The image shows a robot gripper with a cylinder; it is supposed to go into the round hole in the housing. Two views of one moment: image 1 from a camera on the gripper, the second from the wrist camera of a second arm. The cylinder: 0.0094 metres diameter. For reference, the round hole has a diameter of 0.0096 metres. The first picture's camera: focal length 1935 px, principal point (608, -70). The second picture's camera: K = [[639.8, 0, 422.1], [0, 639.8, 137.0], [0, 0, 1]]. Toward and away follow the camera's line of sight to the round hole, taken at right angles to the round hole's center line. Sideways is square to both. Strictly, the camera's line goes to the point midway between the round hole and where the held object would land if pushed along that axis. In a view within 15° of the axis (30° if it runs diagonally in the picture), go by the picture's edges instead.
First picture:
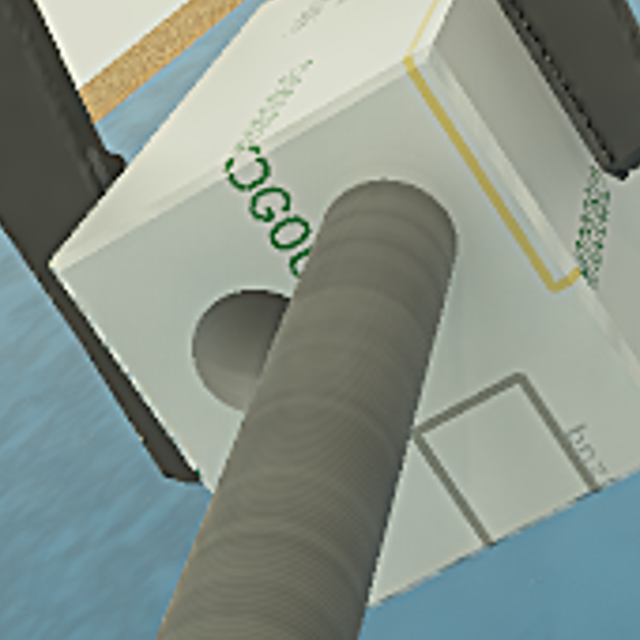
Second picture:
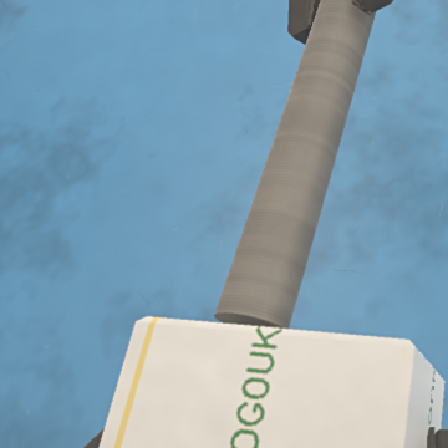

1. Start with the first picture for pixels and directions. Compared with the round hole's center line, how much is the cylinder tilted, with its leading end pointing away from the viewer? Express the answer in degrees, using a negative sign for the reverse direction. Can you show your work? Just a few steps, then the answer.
Leading end at (388, 241)
30 mm back along its center line: (296, 522)
If it were straight, that would be at (293, 469)
The difference has a component of 49.6 px away from the viewer
At about 16.93 px/mm, that's 49.6 / 16.93 = 2.9 mm
Its back end leans asin(2.9 / 30) = 6° that way, so its leading end points toward the viewer
Final answer: -6
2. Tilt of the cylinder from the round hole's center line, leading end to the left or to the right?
left
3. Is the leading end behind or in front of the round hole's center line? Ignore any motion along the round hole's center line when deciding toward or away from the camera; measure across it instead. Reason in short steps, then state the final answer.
The first picture: leading end at (388, 241), round hole at (259, 352)
The second picture: leading end at (251, 324), round hole at (353, 349)
Let g be the gap along the axis, d the offset away from the first picture's camera, and s the offset to the right in the first picture
s ≈ 4.8 mm
In the first picture it looks -10.2 mm out along the axis: 0.49 g + 0.87 d - 0.03 s = -10.2
In the second picture it looks 1.4 mm out along the axis: 0.99 g - 0.04 d - 0.11 s = 1.4
Solving: g = 1.4 mm, d = -12.4 mm
Final answer: in front
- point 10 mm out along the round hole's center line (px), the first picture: (223, 423)
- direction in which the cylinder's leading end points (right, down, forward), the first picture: [0.06, -0.34, 0.94]
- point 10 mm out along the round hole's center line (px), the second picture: (365, 270)
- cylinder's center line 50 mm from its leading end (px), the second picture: (343, 23)
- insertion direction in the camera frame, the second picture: [-0.10, 0.89, -0.43]
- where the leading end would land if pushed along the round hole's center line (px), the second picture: (248, 336)
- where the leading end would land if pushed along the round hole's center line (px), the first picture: (392, 233)
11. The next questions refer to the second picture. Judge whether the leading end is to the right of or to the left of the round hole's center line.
left
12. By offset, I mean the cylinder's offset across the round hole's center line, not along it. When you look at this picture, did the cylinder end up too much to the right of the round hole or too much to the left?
left
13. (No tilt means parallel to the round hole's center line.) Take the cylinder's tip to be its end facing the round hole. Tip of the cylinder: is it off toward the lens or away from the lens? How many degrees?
Toward the lens, 4°
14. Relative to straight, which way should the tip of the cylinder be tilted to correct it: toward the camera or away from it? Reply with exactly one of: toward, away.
away
